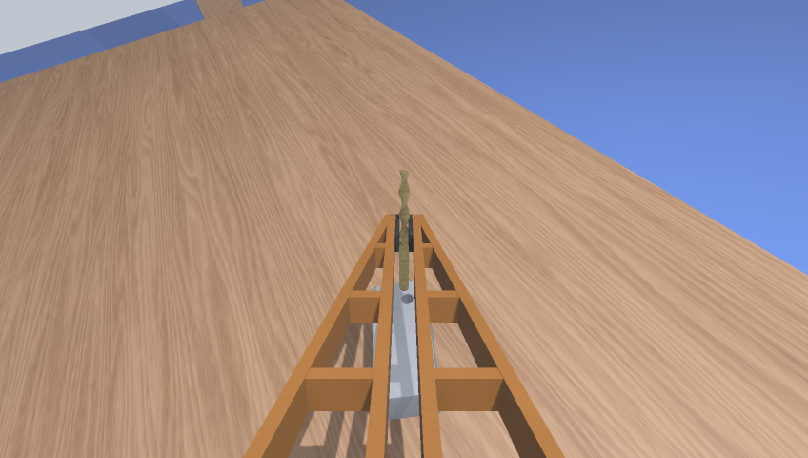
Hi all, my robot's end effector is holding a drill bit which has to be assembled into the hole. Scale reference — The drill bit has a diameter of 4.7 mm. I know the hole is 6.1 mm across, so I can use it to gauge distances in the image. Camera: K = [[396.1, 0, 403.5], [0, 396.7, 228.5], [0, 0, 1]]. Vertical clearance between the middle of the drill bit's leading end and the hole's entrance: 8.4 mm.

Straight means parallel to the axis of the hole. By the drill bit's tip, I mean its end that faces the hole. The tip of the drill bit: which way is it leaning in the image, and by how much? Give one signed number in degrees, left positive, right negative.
10°
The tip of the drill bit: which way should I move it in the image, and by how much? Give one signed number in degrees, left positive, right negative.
-10°
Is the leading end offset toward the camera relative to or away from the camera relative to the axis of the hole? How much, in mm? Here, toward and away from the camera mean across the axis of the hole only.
Away, 0.6 mm
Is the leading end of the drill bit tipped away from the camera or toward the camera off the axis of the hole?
Toward
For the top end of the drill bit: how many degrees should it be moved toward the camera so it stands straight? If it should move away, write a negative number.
+3°
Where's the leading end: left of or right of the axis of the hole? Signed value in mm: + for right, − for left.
-0.1
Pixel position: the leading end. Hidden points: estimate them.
(404, 288)
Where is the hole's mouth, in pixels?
(407, 298)
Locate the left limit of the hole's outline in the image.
(401, 300)
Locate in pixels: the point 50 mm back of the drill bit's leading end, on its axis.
(404, 208)
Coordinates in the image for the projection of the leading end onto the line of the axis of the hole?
(404, 289)
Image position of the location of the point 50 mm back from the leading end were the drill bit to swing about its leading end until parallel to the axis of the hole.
(385, 217)
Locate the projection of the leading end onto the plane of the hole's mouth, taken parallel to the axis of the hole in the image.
(406, 297)
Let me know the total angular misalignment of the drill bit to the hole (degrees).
10°
